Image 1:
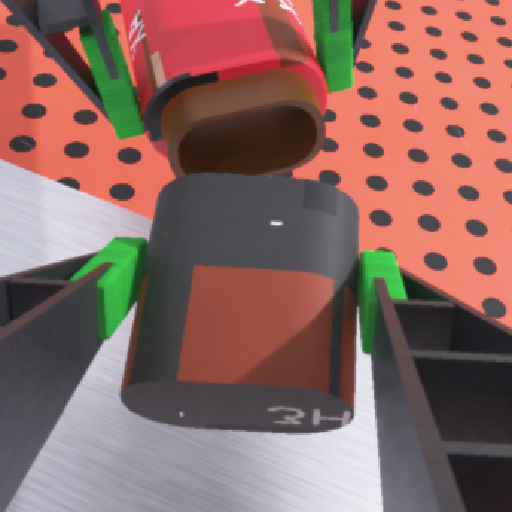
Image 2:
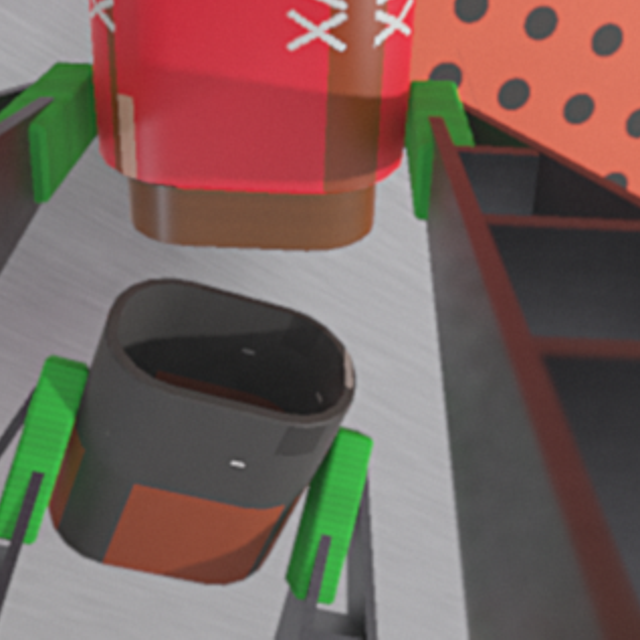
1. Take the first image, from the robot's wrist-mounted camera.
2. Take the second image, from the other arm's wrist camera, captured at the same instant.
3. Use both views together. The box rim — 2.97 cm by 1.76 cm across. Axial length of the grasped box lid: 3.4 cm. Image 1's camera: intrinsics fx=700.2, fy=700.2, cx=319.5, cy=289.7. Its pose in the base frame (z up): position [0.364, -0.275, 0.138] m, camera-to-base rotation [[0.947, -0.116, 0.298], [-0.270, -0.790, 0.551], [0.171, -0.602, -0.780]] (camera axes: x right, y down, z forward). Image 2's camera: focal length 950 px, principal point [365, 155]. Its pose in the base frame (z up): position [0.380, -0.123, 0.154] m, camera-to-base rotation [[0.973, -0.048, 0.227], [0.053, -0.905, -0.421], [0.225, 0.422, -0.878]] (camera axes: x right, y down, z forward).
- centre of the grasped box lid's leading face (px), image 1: [259, 213]
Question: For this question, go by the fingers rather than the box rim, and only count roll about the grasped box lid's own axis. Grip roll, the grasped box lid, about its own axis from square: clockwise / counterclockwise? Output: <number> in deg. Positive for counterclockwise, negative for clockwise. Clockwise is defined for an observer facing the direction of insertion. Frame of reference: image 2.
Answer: 0.0
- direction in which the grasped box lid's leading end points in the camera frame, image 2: [0.37, -0.79, -0.48]
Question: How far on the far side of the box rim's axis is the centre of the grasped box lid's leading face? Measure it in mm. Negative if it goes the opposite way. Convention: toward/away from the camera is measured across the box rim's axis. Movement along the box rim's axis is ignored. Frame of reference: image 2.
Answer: -2.2
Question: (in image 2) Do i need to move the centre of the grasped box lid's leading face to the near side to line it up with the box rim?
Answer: no
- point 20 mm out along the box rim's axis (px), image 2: [253, 345]
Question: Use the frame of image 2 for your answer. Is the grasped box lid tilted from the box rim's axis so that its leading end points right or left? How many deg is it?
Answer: 17.8° right
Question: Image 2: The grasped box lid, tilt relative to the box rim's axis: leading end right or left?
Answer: right
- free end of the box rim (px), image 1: [248, 146]
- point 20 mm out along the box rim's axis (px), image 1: [274, 226]
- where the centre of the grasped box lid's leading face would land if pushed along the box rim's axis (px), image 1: [236, 138]
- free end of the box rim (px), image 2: [254, 212]
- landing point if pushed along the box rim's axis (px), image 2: [235, 221]
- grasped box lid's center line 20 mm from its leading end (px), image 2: [192, 447]
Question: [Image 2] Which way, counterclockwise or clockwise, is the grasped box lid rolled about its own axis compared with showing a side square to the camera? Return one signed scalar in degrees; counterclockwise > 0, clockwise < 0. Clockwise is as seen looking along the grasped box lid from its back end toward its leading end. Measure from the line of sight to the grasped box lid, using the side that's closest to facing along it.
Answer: -12.1
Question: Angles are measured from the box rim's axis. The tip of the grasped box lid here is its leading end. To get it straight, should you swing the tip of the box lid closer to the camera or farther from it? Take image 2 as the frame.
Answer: farther
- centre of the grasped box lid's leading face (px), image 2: [236, 347]
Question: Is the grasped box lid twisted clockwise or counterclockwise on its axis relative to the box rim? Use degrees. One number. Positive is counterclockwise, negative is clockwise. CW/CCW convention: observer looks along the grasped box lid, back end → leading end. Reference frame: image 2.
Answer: -3.5
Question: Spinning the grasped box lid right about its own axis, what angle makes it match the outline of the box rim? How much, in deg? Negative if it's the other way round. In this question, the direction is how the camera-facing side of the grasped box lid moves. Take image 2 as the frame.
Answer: -3.5
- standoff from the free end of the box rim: 18.5 mm
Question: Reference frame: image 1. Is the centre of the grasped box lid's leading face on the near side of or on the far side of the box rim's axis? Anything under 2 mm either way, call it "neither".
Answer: near side
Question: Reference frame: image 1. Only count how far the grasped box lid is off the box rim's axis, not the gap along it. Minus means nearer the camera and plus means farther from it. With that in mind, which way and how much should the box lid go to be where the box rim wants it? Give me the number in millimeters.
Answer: +2.6 mm
